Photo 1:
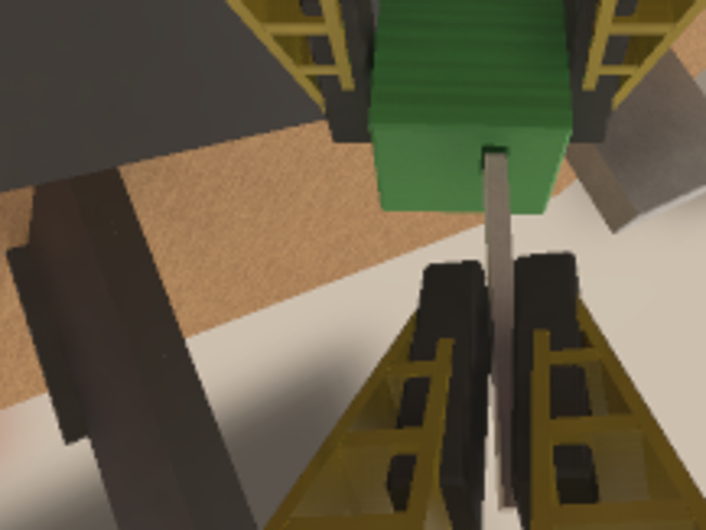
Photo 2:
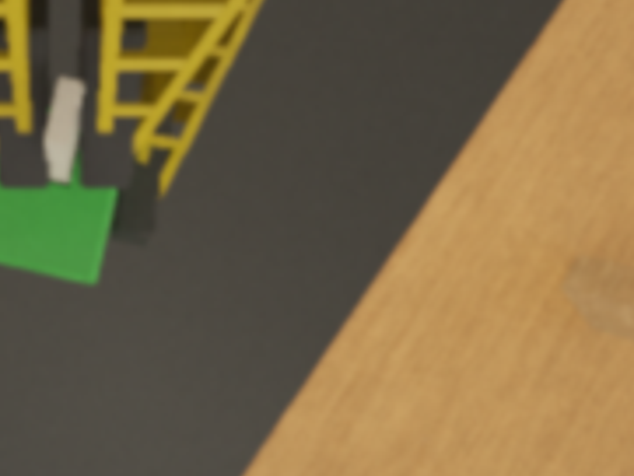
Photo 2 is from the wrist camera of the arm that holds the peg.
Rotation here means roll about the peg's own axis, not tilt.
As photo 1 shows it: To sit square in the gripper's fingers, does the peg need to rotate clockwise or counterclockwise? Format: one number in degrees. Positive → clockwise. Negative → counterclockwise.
-13

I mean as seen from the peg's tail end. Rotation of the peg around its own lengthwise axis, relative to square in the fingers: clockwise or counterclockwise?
Clockwise

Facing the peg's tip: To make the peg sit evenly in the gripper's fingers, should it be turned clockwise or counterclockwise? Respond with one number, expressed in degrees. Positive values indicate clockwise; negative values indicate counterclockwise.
13
